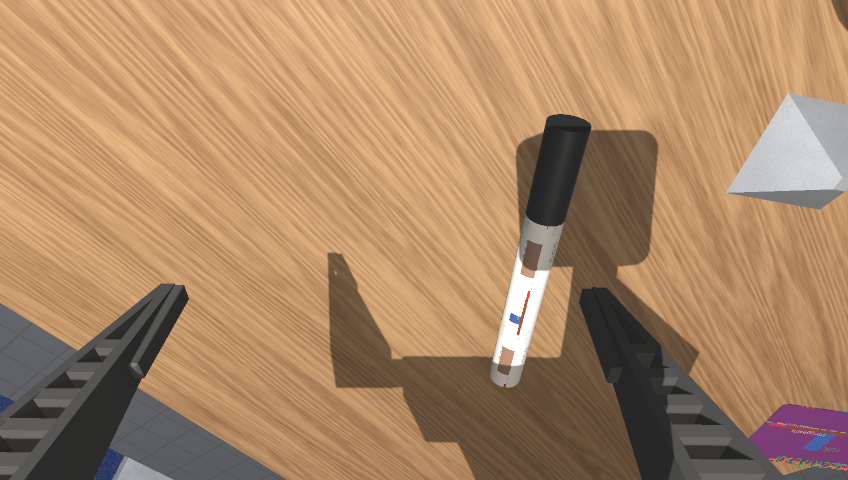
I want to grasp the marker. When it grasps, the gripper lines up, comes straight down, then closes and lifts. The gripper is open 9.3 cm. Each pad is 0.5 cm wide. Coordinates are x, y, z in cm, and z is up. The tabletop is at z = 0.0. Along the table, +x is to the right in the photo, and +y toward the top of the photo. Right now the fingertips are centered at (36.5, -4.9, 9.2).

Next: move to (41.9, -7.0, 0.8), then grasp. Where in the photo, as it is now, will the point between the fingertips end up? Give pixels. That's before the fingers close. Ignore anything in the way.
(539, 190)

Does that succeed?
Yes.

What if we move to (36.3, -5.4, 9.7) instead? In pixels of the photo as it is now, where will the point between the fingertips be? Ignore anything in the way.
(374, 323)

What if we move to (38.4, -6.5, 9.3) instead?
(460, 342)

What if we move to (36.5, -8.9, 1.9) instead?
(401, 244)
